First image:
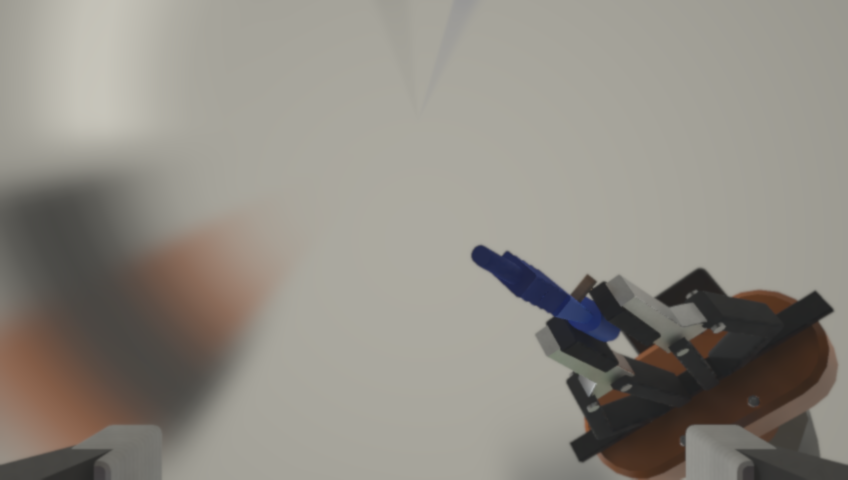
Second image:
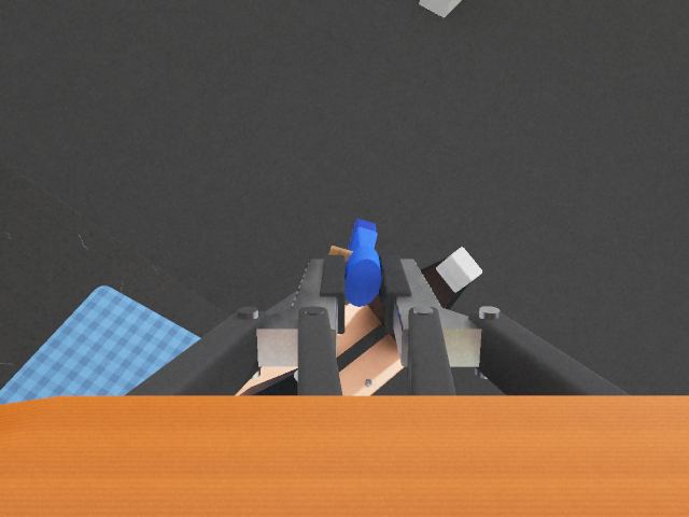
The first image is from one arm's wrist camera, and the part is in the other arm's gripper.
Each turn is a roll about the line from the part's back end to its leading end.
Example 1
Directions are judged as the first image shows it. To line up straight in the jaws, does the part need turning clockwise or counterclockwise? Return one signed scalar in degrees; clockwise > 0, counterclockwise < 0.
16
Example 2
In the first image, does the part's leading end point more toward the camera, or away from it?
toward
